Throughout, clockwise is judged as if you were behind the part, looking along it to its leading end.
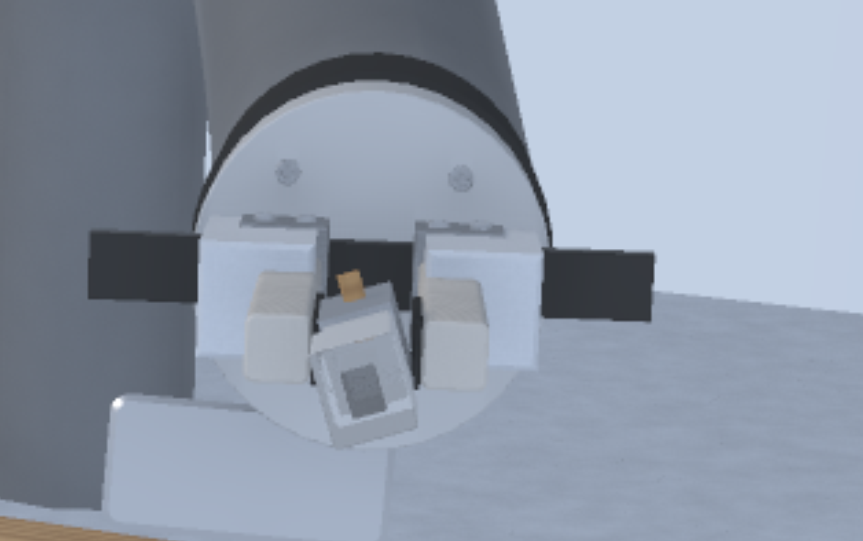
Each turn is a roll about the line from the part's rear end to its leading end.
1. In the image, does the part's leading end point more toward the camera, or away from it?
toward
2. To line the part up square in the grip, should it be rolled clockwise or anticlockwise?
anticlockwise
